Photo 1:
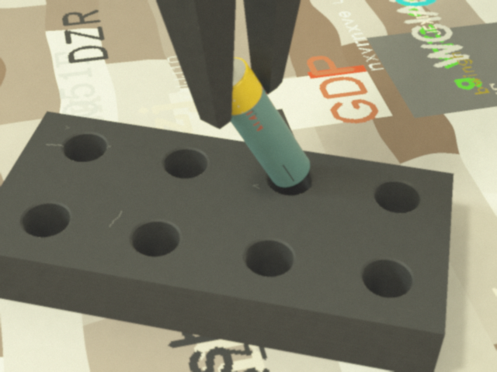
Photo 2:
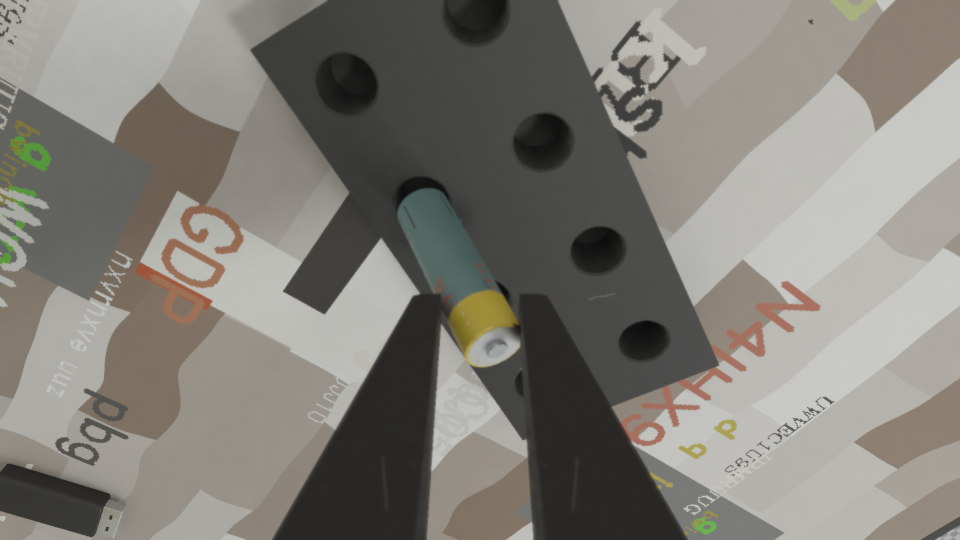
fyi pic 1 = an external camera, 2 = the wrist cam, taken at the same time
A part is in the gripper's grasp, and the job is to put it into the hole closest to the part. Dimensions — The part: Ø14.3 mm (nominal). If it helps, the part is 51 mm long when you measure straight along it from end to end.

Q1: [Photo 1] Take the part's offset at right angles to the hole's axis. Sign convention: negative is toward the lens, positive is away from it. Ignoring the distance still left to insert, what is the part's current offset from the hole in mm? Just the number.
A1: -0.7

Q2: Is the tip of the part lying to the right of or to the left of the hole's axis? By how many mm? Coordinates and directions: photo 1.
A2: 0.2 mm right

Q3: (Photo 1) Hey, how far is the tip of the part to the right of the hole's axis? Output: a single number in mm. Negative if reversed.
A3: +0.2

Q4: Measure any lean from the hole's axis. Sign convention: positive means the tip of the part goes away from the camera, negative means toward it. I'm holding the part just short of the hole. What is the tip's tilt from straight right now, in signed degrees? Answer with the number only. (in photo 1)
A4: 10.6

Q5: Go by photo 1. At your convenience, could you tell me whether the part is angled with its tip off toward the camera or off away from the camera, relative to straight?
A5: Away
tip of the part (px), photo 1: [290, 170]
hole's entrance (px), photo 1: [289, 178]
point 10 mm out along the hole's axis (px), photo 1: [291, 157]
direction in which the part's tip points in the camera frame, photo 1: [0.42, 0.56, 0.71]
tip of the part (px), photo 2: [422, 208]
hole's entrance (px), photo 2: [422, 203]
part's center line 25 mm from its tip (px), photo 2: [455, 270]
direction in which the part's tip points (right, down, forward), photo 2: [-0.38, -0.67, 0.64]
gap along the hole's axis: 4.6 mm
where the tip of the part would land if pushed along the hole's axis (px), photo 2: [423, 201]
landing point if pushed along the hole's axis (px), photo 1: [290, 180]

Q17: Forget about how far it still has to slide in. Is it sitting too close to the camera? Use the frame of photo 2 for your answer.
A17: Yes

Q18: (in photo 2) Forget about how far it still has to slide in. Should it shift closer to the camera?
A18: No
